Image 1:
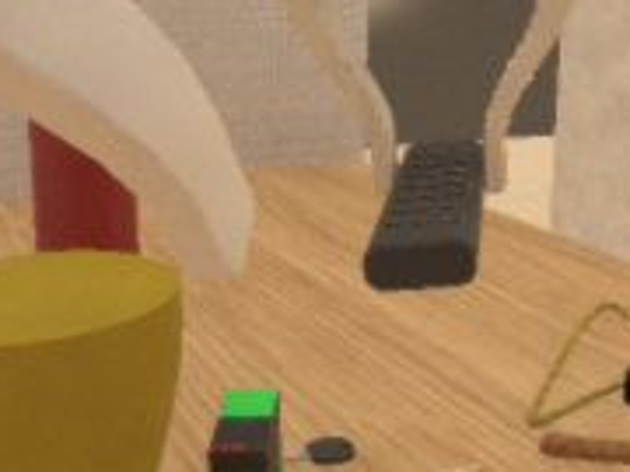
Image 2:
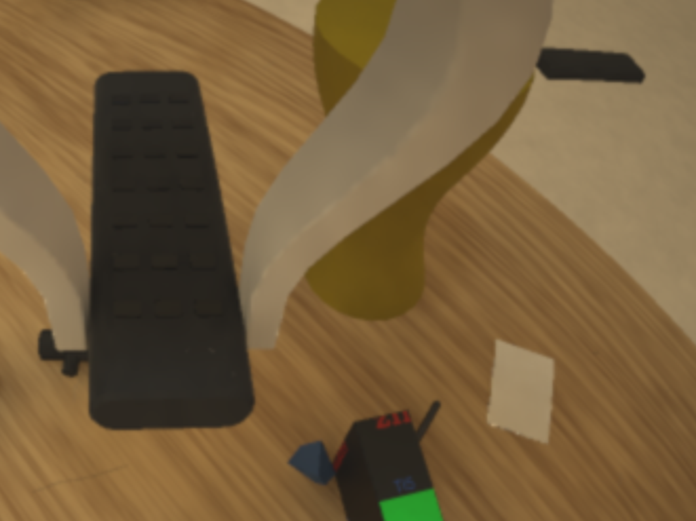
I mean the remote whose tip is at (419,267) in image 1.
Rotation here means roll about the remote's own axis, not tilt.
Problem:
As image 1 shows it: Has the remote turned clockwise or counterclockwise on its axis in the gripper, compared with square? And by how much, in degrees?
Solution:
counterclockwise, 2 deg
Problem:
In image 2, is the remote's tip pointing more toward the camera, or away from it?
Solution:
away
